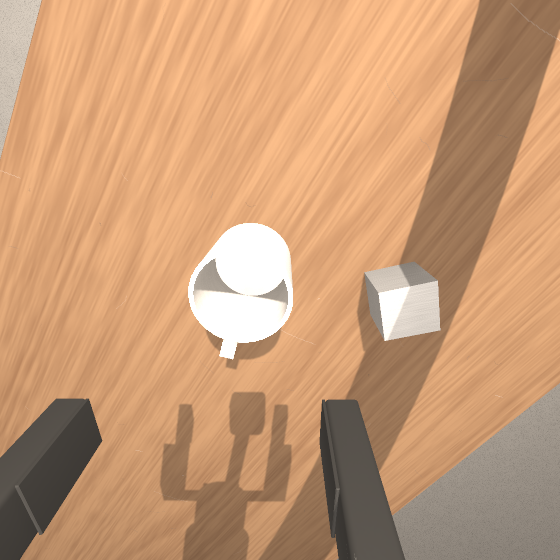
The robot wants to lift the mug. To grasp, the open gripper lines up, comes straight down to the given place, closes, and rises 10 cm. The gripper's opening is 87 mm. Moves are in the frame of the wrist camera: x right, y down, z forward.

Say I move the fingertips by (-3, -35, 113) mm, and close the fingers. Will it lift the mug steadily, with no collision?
Yes

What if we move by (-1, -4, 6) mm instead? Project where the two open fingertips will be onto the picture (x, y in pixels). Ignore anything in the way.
(102, 403) and (315, 404)

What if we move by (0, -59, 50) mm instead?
(150, 271) and (308, 271)

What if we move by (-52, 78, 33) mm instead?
(32, 545) and (205, 547)

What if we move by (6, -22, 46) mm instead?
(159, 340) and (320, 340)
